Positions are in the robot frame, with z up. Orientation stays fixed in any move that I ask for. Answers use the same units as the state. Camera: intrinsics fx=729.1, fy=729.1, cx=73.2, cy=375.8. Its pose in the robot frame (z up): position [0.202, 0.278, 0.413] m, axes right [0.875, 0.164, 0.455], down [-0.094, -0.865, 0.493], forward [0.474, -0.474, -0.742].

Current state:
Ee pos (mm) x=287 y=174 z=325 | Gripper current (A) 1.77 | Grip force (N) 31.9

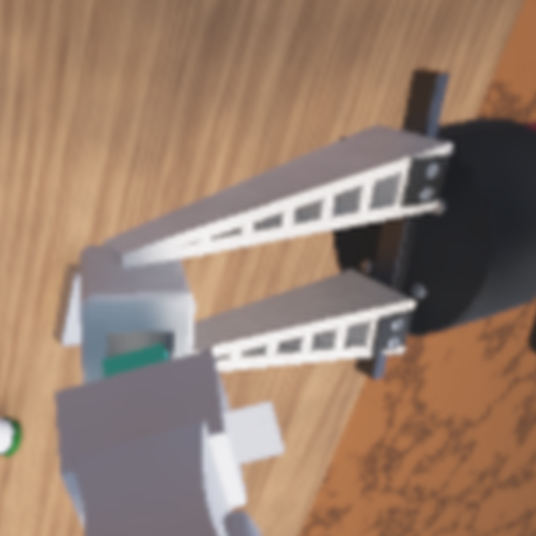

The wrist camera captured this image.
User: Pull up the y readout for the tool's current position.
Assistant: 174 mm
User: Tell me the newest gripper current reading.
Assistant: 1.77 A
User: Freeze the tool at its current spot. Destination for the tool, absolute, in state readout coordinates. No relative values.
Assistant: x=287 y=174 z=325
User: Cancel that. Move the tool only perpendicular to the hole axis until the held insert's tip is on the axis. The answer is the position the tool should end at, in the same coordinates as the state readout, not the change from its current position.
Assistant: x=287 y=176 z=325
